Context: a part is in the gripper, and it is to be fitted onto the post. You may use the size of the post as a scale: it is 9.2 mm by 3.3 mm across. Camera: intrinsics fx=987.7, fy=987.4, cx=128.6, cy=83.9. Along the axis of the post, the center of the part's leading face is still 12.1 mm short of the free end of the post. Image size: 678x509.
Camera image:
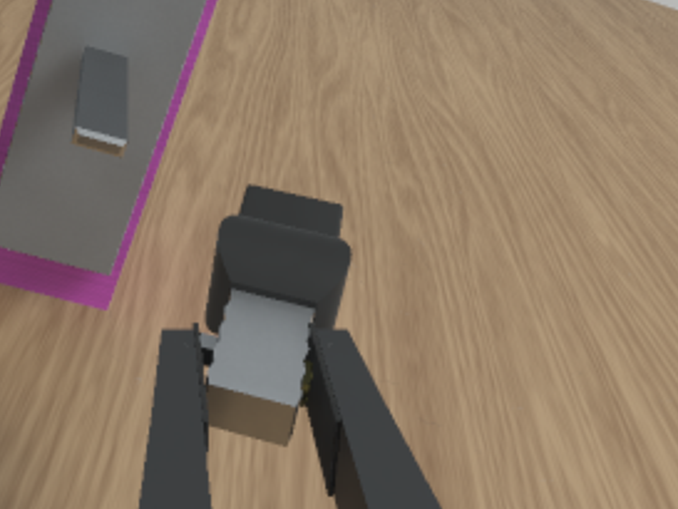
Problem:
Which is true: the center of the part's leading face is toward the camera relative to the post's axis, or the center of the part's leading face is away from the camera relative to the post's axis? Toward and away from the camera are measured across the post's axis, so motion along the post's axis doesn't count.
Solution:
away
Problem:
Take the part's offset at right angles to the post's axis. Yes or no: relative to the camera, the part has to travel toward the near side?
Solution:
Yes
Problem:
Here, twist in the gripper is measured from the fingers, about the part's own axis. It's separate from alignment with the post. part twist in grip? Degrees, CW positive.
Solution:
+5°
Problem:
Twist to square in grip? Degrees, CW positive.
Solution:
-5°
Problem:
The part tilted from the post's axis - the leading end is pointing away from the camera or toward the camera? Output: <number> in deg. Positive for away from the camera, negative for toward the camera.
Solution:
-4
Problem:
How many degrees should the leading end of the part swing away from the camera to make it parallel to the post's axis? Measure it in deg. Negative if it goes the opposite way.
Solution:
4
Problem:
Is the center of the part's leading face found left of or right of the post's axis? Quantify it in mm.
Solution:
right, 29 mm
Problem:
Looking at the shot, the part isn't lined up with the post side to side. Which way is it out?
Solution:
Right
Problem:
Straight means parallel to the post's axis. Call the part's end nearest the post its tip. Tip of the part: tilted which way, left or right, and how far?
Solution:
16° to the right
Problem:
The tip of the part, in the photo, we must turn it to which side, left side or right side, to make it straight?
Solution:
left
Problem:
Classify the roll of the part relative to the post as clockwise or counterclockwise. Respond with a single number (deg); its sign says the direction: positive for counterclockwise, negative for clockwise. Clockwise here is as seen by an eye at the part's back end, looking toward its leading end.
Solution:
11
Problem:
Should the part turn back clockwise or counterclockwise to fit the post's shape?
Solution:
clockwise
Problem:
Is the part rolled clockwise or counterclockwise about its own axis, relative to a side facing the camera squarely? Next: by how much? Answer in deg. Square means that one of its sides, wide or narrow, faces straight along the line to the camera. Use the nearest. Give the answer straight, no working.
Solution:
counterclockwise, 1 degree
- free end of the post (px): (99, 144)
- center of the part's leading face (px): (290, 217)
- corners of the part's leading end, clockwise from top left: (247, 182), (344, 204), (333, 251), (239, 229)
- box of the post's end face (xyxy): [76, 134, 122, 154]
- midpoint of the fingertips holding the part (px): (251, 357)
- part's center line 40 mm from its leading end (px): (250, 401)
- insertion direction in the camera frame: [0.00, -0.38, 0.93]
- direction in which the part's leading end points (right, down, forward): [0.26, -0.46, 0.85]
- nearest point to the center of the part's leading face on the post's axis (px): (97, 178)
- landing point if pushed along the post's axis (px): (279, 181)
